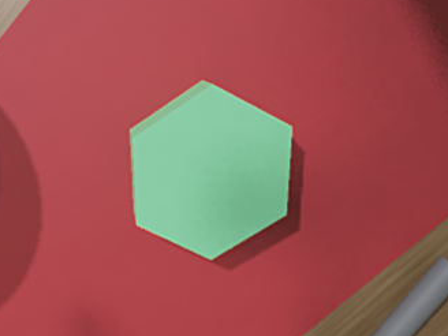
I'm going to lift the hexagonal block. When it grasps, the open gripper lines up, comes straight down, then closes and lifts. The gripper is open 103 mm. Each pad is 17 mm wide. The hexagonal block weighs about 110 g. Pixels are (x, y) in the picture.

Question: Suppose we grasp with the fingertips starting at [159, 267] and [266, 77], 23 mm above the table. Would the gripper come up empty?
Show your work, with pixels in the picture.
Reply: Way in: clear.
The fingers overlap it by 3 mm from their tips.
Width at the pads: 72 mm
Once gripped, the pads press on it head-on.
Weight: about 110 g
Center of mass: [206, 171], 1 mm horizontally from the middle of where it's gripped
The pads can hold that.
Answer: No
